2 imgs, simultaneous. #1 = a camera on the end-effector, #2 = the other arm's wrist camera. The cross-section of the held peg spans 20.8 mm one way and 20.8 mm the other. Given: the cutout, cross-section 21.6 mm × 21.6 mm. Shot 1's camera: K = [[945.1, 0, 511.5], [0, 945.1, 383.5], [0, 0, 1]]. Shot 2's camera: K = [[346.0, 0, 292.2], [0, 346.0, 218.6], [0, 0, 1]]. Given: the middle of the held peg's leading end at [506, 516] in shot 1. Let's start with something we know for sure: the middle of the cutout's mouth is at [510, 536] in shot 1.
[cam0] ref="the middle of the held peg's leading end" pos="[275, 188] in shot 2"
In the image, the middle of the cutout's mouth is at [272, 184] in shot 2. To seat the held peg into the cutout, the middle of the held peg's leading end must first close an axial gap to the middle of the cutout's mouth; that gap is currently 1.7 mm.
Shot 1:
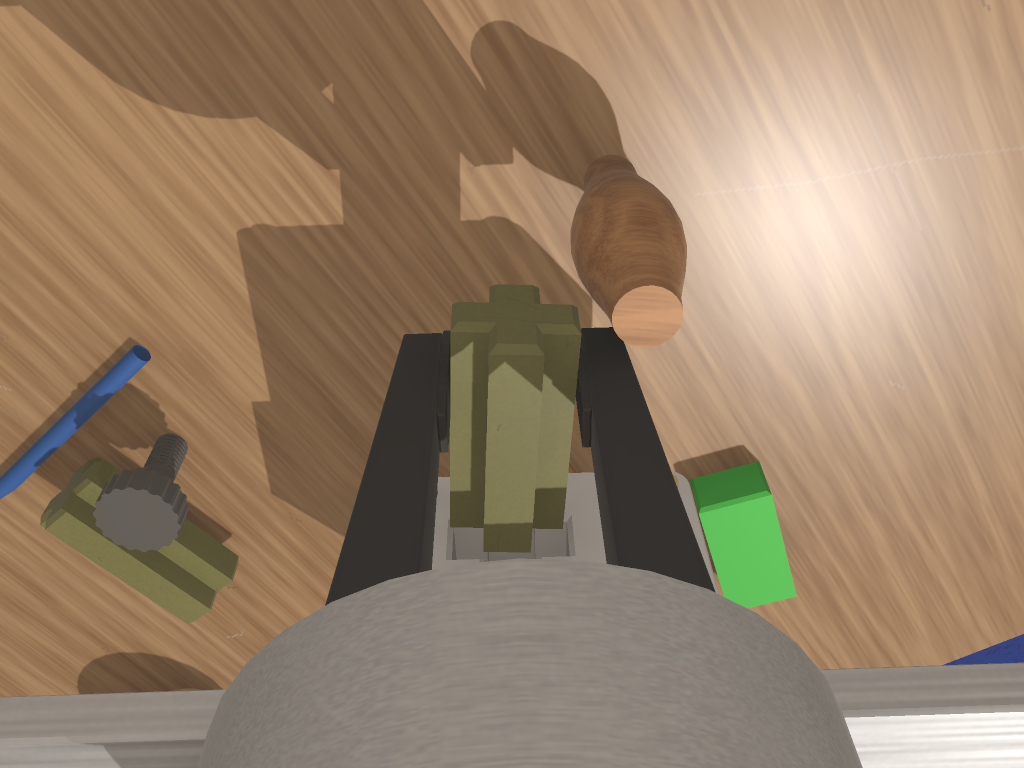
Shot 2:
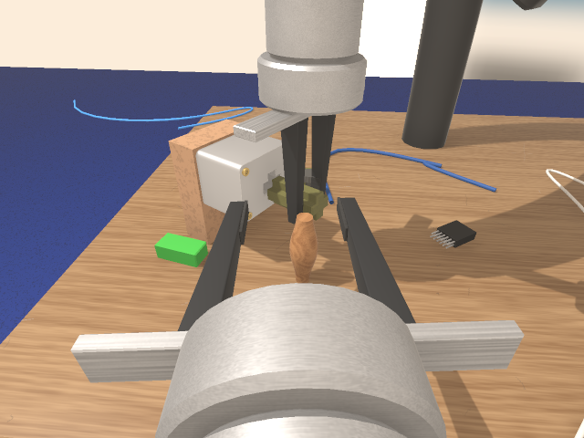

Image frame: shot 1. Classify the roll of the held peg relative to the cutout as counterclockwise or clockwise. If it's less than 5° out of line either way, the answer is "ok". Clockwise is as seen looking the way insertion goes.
ok

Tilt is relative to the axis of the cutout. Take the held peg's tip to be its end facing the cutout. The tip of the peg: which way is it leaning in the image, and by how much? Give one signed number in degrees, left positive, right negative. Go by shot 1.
4°

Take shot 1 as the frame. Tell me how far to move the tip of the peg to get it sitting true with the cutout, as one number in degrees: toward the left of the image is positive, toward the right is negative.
-4°

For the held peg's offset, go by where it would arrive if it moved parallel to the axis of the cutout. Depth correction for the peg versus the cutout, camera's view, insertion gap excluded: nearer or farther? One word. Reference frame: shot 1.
nearer

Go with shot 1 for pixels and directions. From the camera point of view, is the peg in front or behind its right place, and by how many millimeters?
Behind, 3.6 mm

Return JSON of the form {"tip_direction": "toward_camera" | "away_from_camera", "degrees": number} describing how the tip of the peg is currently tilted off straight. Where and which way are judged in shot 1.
{"tip_direction": "away_from_camera", "degrees": 2}

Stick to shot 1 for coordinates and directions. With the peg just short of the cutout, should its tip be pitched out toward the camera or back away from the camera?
Out toward the camera

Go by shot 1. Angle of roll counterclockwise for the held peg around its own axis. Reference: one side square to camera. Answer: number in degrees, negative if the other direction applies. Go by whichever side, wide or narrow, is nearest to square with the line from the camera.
3

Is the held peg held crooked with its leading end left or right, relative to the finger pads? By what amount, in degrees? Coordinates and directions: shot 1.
left, 4°
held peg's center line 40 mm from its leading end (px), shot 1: [514, 338]
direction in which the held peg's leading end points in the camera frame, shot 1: [-0.04, 0.81, 0.58]
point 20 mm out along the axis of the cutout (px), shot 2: [293, 192]
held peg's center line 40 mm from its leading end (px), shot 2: [315, 204]
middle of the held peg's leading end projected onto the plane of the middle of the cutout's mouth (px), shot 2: [273, 188]
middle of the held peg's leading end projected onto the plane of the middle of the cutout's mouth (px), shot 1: [506, 523]
